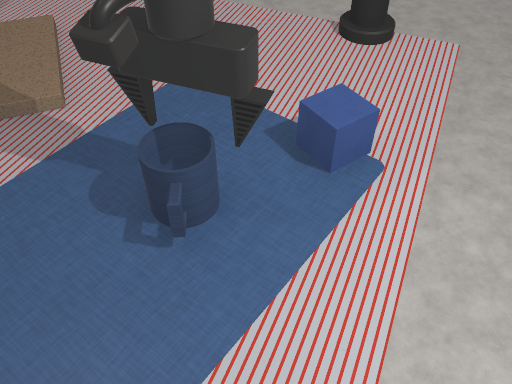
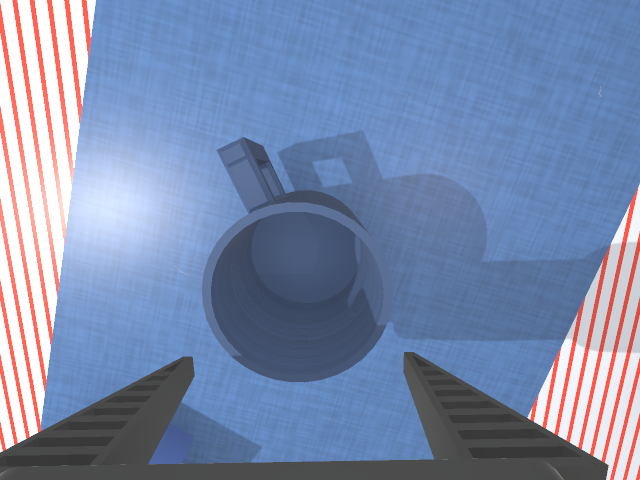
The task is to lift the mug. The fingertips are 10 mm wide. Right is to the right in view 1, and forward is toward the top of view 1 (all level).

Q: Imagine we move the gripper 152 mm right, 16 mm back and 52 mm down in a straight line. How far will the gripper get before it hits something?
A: All the way
